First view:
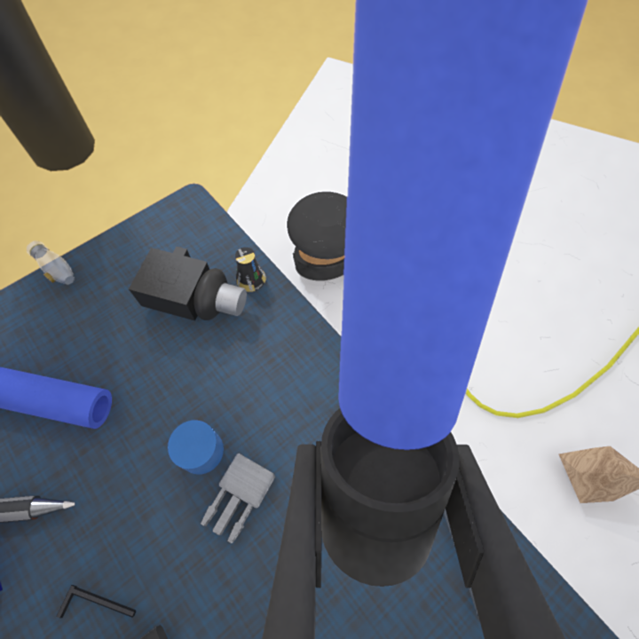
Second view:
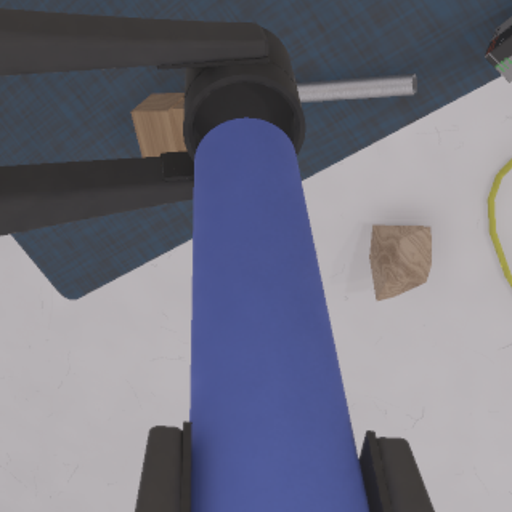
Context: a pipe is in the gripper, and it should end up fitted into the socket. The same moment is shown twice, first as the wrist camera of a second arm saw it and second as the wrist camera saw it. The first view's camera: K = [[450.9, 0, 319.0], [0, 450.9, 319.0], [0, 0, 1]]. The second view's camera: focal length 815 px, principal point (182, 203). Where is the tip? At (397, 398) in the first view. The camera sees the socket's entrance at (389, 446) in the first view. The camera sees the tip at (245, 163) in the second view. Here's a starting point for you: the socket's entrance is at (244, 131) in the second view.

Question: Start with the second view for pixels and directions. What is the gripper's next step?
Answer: It's lined up and straight, so push it straight in.
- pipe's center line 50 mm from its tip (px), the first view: (433, 189)
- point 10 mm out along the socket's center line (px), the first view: (393, 421)
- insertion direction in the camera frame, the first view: [0.00, 0.77, 0.64]
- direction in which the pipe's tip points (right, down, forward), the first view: [0.00, 0.77, 0.64]
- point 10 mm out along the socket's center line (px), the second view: (245, 147)
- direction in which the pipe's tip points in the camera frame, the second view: [0.02, -0.53, 0.85]
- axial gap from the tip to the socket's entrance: 19 mm
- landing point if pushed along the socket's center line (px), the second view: (242, 131)
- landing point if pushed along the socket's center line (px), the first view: (389, 448)
